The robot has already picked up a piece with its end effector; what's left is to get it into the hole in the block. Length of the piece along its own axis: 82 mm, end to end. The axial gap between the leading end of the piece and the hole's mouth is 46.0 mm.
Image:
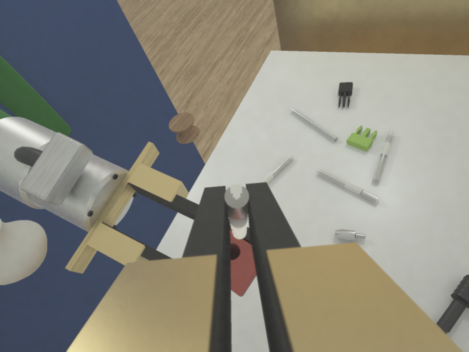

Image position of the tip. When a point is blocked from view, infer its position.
(239, 232)

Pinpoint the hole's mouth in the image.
(231, 251)

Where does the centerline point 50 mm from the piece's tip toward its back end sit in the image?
(238, 215)

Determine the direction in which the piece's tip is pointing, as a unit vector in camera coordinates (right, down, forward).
[0.03, 0.32, 0.95]

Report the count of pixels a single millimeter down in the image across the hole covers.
1.4

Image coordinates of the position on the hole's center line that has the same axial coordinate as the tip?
(228, 239)

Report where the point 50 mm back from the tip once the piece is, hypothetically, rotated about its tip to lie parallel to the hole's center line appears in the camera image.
(236, 208)

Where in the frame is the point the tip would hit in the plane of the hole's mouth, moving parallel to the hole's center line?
(241, 245)

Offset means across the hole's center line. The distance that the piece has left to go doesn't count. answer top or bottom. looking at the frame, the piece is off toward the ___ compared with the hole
top

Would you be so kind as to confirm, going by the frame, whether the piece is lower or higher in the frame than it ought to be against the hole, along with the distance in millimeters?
Higher, 4 mm

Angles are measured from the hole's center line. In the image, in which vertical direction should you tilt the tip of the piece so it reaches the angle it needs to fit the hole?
Down
